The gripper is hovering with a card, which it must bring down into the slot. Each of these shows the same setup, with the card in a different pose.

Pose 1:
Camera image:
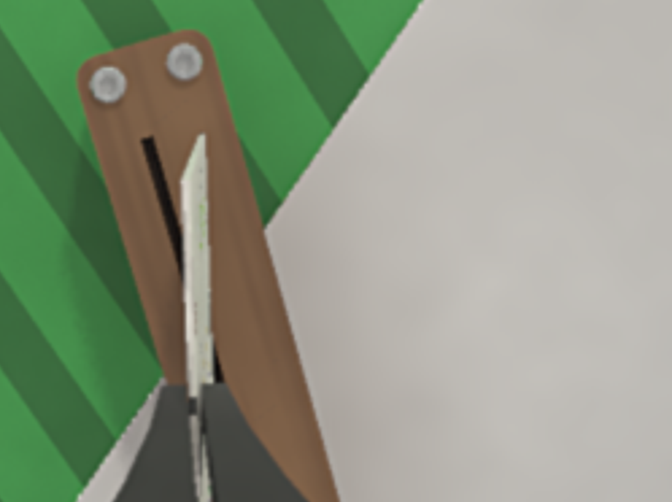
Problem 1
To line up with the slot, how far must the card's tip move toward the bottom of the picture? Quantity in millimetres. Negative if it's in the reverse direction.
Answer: 0

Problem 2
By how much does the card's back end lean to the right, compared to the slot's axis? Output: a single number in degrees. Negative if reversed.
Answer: -2

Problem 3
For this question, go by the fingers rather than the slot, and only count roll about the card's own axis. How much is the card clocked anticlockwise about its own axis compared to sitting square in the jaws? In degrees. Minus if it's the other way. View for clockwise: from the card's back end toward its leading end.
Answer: 0

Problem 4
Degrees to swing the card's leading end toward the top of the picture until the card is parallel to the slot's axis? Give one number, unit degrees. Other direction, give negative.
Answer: 1

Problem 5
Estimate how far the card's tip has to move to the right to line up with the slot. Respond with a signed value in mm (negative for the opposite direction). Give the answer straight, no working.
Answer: -3

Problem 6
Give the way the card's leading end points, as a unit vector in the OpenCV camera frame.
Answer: [0.06, -0.16, 0.99]

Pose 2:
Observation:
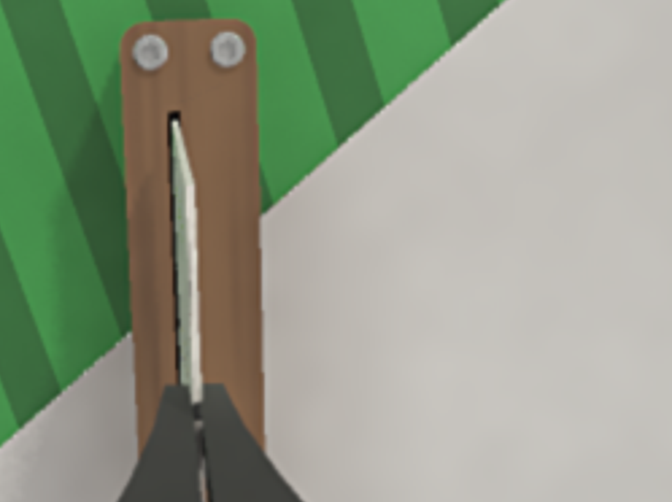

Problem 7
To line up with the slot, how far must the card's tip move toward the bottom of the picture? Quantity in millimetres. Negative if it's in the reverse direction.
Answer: 0

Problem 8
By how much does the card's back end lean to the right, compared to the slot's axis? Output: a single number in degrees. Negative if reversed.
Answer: 0

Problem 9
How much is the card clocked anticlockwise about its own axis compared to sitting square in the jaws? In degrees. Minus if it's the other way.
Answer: 0

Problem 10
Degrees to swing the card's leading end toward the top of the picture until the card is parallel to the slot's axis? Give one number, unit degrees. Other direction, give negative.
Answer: 0

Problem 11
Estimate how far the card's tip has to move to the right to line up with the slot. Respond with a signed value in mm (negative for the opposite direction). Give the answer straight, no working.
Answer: 0

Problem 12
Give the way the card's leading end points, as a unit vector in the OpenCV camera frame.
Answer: [0.00, -0.19, 0.98]

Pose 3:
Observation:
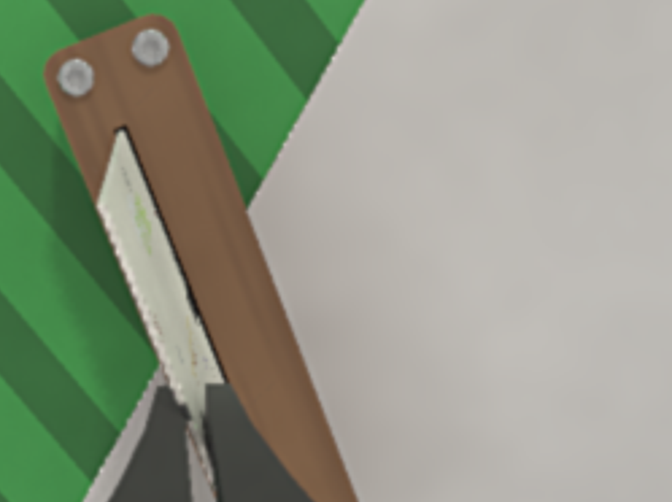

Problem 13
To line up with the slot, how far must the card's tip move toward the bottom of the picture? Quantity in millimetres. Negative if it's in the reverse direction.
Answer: 0

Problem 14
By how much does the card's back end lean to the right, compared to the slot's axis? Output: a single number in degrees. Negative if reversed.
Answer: 0

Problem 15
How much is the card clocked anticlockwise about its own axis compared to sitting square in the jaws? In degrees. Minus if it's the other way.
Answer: 19

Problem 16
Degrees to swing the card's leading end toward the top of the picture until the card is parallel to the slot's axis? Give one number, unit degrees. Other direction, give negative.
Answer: 0

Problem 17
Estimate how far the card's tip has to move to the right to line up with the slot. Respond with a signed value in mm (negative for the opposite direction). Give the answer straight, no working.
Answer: 0

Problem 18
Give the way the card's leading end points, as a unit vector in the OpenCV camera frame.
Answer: [0.00, -0.19, 0.98]

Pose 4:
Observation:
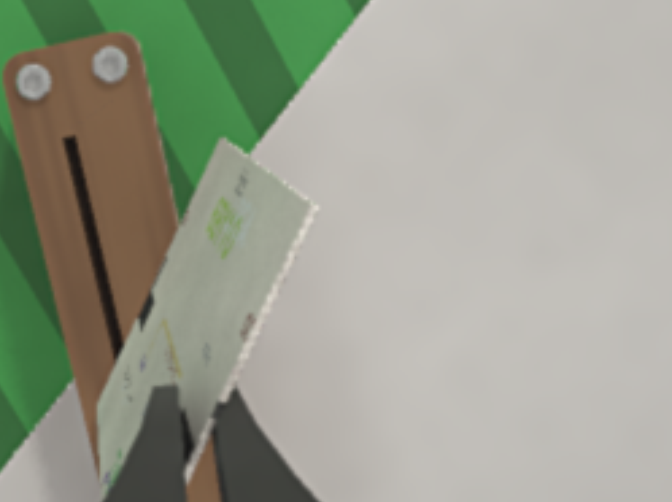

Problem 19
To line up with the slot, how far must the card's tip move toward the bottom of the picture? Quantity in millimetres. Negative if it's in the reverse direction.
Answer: 3

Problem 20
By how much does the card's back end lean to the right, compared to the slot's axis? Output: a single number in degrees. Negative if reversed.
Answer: 3

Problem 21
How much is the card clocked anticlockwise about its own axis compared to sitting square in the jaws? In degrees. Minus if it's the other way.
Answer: -27

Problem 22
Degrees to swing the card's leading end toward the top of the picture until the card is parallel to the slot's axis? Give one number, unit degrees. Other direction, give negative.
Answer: 0

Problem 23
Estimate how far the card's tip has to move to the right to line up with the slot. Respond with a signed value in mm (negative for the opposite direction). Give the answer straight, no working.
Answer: -10

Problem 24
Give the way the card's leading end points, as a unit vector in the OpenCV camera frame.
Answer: [-0.06, -0.18, 0.98]

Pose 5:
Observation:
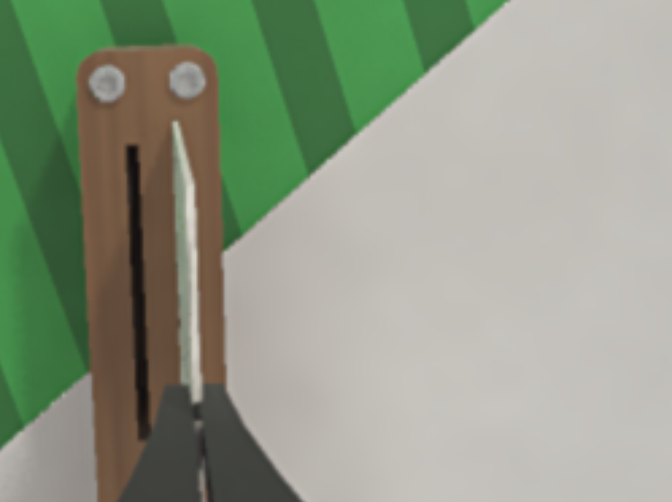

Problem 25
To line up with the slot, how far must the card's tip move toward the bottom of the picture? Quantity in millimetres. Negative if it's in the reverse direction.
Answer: 5

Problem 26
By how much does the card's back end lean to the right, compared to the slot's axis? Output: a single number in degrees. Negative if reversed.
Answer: 0

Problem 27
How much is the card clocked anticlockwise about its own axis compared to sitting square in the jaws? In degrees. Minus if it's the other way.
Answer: 0

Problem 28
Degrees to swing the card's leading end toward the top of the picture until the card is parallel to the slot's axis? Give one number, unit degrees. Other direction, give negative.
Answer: 0

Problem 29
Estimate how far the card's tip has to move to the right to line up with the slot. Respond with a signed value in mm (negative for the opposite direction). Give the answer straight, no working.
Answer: -8

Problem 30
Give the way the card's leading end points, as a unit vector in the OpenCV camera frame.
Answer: [0.00, -0.19, 0.98]

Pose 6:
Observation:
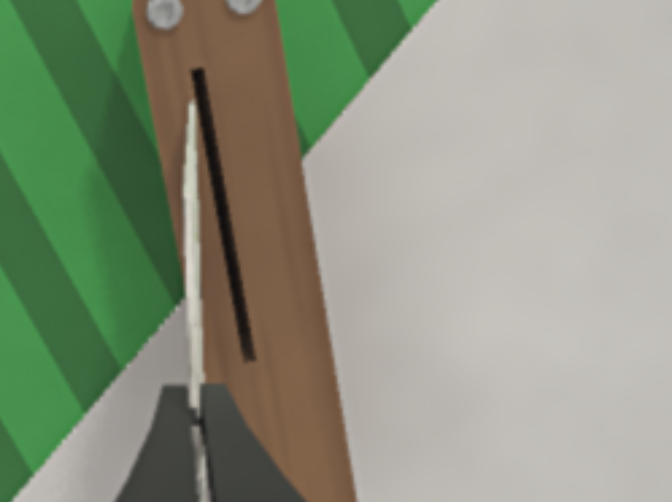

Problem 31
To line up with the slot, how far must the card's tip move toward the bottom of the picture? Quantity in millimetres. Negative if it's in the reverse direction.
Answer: -5

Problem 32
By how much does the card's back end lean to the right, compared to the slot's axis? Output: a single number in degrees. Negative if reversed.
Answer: -3

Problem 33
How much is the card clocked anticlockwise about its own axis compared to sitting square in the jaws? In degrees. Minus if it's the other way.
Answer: 0

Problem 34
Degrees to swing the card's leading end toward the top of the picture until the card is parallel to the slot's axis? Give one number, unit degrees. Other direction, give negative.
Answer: -1

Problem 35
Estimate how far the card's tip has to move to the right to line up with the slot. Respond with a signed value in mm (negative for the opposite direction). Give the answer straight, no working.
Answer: 5

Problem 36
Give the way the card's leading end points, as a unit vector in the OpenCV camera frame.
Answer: [0.04, -0.24, 0.97]

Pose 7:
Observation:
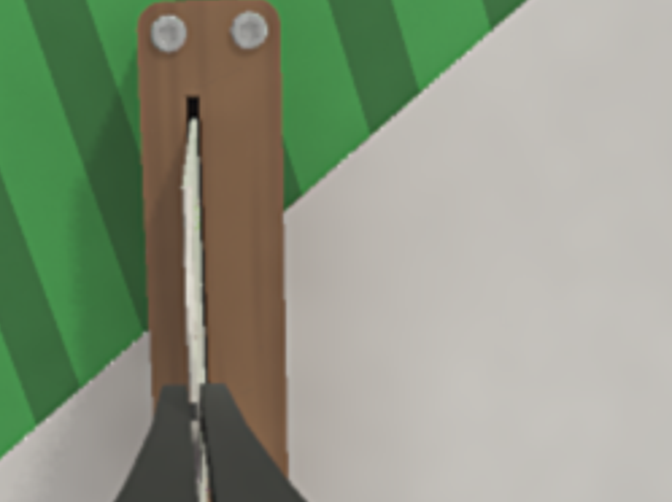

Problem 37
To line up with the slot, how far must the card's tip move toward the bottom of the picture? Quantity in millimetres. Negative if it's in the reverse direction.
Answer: -3

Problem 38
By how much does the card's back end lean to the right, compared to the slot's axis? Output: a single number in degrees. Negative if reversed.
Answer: 0

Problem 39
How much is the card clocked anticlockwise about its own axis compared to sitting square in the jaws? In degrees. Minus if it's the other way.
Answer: 0

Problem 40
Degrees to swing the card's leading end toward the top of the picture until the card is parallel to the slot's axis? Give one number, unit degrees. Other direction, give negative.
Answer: 0

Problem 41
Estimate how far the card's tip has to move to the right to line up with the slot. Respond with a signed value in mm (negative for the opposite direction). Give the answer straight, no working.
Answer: 0

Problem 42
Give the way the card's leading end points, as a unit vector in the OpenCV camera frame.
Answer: [0.04, -0.20, 0.98]

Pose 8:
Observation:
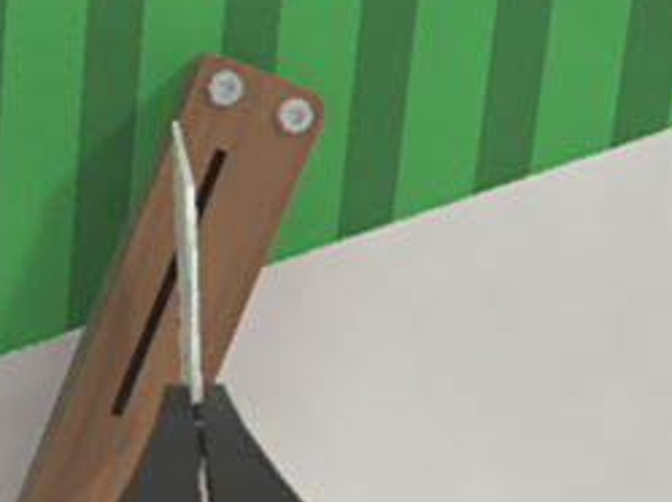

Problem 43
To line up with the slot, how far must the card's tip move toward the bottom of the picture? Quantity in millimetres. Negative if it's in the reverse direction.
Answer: 5

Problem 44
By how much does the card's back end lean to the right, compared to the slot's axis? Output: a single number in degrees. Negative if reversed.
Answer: -2

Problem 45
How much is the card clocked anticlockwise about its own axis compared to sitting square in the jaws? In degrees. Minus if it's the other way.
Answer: 0

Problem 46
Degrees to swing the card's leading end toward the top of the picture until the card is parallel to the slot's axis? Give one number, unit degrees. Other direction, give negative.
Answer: 0

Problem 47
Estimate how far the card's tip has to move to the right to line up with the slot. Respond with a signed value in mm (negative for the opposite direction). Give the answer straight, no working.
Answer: -2

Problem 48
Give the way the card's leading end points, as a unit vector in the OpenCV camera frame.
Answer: [0.00, -0.19, 0.98]
